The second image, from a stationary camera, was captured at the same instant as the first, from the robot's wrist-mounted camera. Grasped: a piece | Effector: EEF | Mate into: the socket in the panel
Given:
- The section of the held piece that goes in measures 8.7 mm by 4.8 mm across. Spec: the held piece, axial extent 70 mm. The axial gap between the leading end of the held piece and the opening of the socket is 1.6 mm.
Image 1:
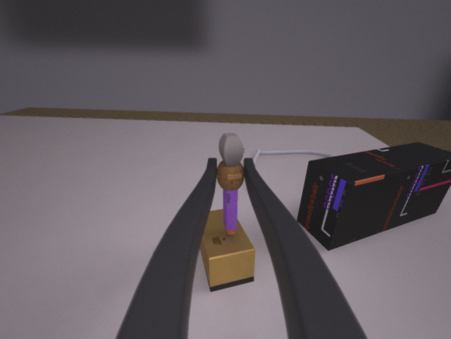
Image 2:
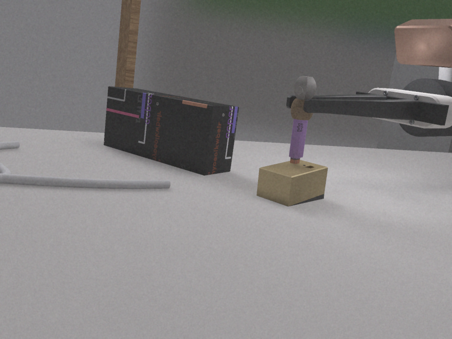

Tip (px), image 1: [229, 231]
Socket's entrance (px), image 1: [216, 240]
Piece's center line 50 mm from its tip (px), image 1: [230, 165]
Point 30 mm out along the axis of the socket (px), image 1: [215, 202]
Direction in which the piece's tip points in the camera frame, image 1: [0.00, 0.92, 0.40]
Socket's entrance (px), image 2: [309, 167]
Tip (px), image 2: [295, 163]
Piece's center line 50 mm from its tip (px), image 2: [303, 101]
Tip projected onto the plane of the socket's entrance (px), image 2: [294, 164]
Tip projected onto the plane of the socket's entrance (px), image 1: [229, 233]
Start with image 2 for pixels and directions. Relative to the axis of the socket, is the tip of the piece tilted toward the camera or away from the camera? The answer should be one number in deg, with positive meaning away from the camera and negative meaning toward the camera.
-1
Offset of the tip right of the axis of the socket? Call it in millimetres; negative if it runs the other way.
-12
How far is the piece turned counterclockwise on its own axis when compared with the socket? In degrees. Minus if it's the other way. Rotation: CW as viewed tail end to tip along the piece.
-2
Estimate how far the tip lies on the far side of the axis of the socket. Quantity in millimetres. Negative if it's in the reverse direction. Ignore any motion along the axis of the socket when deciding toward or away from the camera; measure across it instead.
1
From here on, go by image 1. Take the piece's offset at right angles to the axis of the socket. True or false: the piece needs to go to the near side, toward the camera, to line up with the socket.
True
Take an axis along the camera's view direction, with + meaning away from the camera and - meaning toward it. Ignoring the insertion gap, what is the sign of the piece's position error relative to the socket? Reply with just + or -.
+
